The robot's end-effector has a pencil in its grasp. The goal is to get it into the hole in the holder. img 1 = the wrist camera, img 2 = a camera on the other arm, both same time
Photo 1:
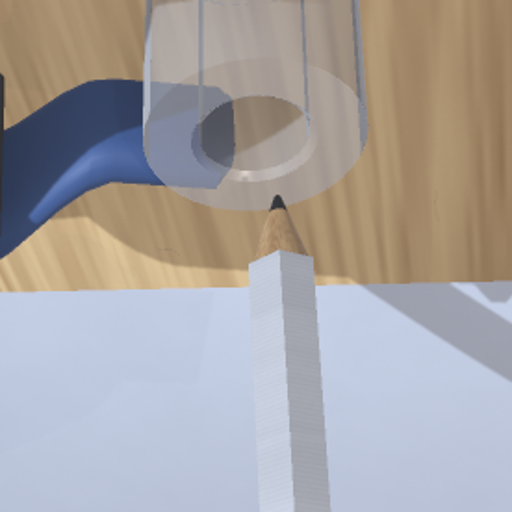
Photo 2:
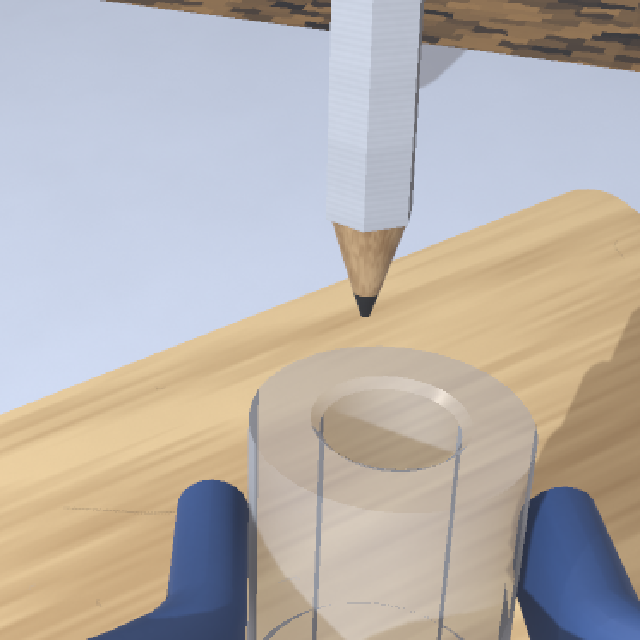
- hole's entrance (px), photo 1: [254, 141]
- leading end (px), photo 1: [277, 197]
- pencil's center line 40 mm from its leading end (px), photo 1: [293, 479]
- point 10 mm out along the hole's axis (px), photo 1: [255, 202]
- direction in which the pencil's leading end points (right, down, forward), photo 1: [0.01, -0.93, 0.38]
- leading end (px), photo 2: [365, 315]
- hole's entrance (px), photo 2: [391, 419]
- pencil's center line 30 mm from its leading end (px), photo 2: [377, 25]
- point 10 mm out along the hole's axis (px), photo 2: [396, 337]
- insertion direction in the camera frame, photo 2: [0.00, 0.91, 0.42]
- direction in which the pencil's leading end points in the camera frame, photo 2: [0.01, 0.91, 0.40]
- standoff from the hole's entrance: 1.13 cm
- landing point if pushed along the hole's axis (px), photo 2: [360, 408]
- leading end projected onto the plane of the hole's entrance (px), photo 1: [275, 126]

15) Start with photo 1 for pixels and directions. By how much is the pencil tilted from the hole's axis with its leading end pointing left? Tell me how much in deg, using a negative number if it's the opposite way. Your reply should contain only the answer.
1

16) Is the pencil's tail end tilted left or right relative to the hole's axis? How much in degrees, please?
right, 1 deg

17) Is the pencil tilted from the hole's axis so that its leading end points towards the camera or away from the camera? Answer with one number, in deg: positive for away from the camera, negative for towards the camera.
0
